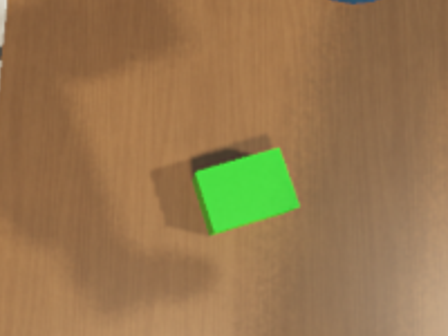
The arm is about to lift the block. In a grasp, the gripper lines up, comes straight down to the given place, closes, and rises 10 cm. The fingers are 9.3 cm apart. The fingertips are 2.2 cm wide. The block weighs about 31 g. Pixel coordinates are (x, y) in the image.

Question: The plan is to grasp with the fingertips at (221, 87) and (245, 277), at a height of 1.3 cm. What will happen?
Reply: It's held firmly, and lifts cleanly.
